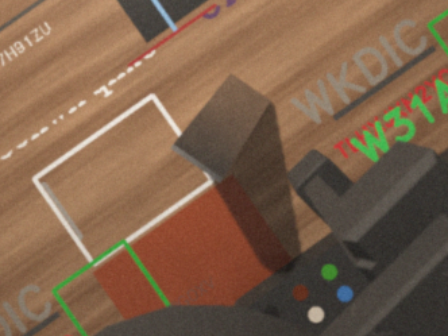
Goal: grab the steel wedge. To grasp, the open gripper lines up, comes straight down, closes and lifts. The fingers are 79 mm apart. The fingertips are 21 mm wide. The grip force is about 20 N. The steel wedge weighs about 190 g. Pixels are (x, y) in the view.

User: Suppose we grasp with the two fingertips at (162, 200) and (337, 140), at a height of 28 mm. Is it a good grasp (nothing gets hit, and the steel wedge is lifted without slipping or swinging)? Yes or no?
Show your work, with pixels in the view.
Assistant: Way in: clear.
The fingers overlap it by 20 mm from their tips.
They meet a corner or a slope.
That's too steep for friction to hold.
Answer: No
